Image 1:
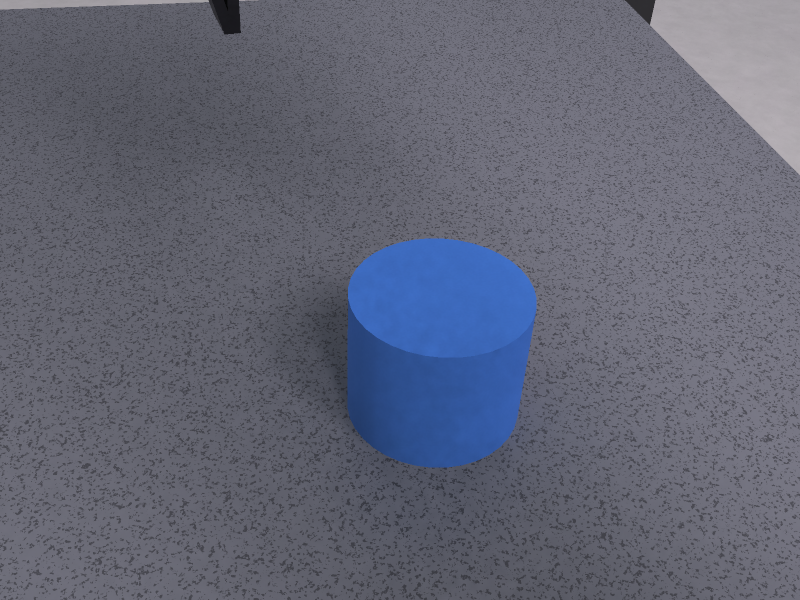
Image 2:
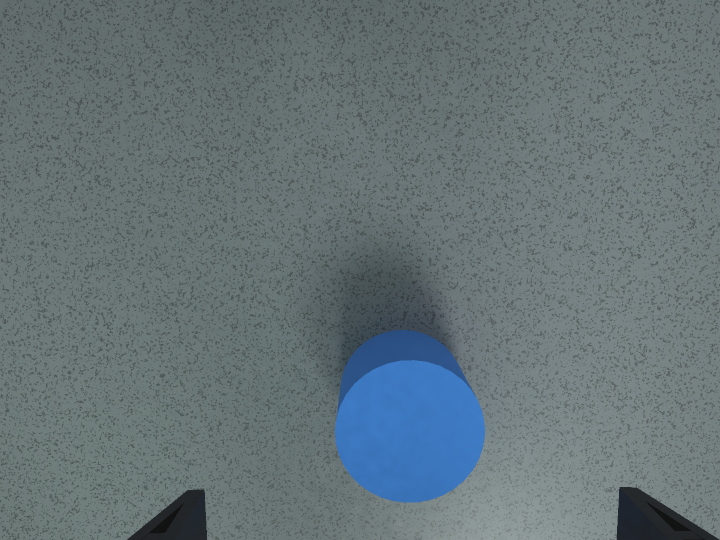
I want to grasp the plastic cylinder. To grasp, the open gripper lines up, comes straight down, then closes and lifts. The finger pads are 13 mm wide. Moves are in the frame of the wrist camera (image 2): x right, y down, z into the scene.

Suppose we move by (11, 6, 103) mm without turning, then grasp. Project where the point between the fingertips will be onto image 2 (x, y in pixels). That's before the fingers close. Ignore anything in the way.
(415, 423)

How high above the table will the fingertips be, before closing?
34 mm

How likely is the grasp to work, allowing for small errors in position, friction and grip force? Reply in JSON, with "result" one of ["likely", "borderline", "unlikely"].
{"result": "likely"}
